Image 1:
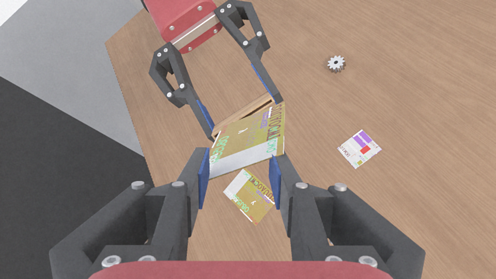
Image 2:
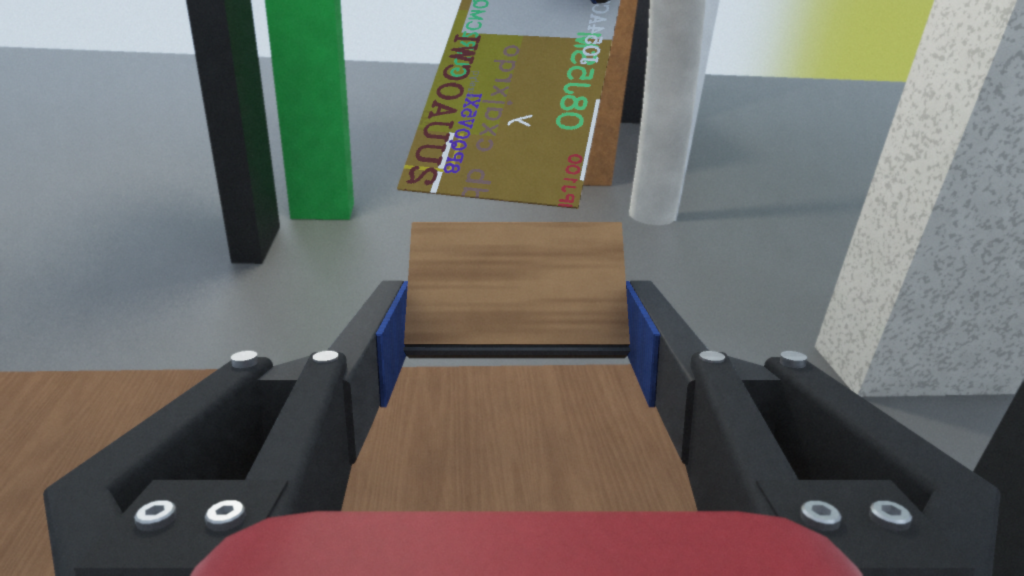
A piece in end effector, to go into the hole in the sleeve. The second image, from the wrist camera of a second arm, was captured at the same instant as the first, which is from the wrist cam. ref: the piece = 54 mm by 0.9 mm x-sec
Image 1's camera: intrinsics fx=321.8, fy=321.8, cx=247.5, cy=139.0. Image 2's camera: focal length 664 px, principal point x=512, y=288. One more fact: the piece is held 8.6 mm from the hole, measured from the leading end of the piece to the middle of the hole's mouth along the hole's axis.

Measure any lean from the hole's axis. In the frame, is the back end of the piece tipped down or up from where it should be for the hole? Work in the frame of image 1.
down
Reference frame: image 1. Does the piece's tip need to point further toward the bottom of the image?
Yes
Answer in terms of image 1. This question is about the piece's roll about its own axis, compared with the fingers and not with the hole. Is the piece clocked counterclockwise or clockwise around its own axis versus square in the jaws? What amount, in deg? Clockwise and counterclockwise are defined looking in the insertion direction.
26° counterclockwise
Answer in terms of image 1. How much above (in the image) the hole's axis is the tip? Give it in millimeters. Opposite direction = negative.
5
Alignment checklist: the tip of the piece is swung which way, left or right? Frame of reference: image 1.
right
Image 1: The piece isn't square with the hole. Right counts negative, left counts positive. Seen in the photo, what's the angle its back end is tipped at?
8°
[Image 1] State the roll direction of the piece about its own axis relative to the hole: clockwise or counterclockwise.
Clockwise
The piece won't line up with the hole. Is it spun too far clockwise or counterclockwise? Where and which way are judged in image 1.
It's spun 8° too far clockwise.
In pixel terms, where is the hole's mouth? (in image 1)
x=242, y=118
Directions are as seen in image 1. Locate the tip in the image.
x=252, y=115
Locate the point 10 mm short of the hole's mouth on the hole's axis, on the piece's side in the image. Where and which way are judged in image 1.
x=243, y=121
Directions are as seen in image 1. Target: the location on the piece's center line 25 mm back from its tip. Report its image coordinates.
x=249, y=127
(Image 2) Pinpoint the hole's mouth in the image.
x=516, y=225
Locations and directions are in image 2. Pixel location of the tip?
x=484, y=198
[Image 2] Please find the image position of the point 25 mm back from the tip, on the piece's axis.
x=503, y=130
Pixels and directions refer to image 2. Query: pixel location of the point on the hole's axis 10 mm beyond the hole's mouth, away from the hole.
x=516, y=194
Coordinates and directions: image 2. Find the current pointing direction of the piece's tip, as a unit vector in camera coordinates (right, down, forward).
[-0.21, 0.88, -0.42]
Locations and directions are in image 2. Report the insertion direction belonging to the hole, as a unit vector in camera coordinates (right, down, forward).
[0.00, 0.93, -0.37]
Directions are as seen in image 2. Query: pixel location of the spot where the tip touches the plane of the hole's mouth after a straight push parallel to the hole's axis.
x=484, y=225
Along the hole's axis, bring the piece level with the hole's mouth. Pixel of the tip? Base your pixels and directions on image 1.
x=252, y=113
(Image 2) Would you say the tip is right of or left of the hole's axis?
Left
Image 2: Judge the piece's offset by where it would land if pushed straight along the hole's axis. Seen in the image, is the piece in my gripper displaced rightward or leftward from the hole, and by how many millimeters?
Leftward, 9 mm
